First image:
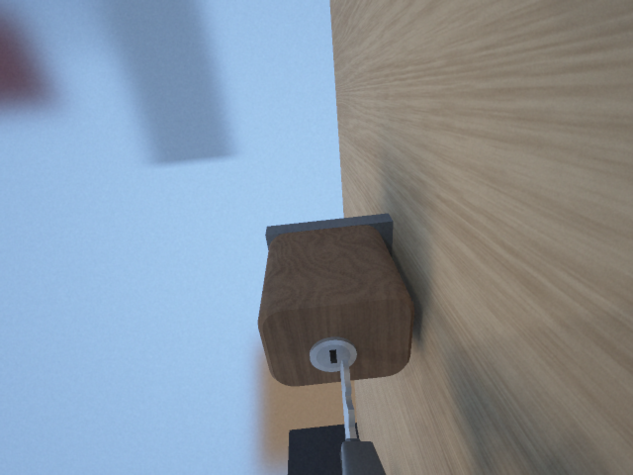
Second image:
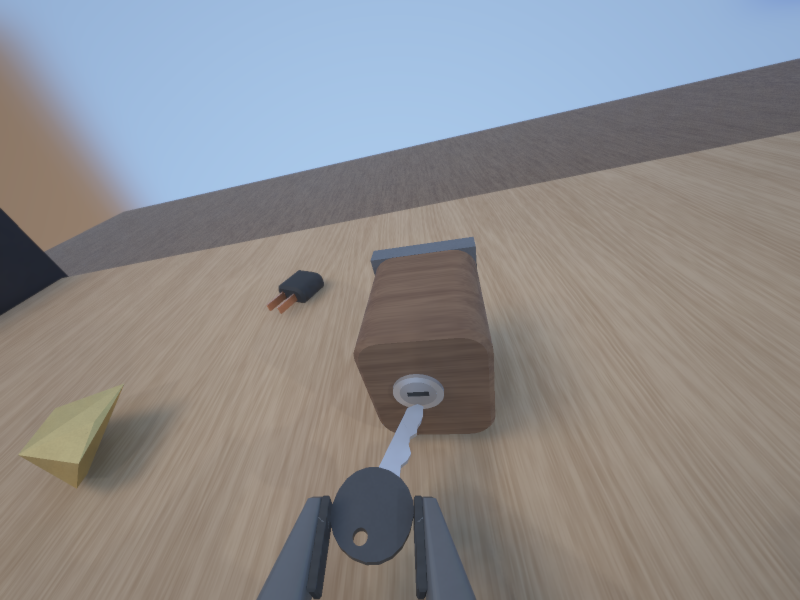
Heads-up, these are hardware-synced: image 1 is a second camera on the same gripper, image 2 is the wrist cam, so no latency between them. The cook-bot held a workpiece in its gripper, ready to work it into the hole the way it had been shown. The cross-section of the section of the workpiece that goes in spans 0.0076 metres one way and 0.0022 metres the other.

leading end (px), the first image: (344, 360)
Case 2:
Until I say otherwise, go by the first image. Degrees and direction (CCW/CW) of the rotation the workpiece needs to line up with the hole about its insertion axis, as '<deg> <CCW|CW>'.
12 CCW
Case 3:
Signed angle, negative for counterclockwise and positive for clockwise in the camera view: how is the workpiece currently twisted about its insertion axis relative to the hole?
12°
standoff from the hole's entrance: 2.6 mm
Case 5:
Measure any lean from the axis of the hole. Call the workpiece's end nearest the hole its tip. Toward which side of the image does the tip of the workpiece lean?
Right
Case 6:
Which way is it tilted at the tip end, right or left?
right
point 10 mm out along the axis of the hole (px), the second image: (416, 418)
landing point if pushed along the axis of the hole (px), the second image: (420, 400)
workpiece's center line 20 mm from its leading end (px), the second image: (397, 457)
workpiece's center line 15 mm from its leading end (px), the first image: (348, 403)
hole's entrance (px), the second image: (418, 394)
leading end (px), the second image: (420, 406)
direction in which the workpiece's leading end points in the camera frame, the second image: [0.42, -0.58, 0.70]
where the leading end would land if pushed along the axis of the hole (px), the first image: (343, 355)
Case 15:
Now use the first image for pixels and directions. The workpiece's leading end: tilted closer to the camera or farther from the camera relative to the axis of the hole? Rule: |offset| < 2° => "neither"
closer
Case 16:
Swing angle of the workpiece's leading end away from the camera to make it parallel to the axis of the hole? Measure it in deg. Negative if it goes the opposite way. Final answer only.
+19
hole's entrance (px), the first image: (333, 356)
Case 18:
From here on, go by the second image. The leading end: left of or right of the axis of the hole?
right
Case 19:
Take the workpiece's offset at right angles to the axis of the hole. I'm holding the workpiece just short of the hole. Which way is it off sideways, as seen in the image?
Right.
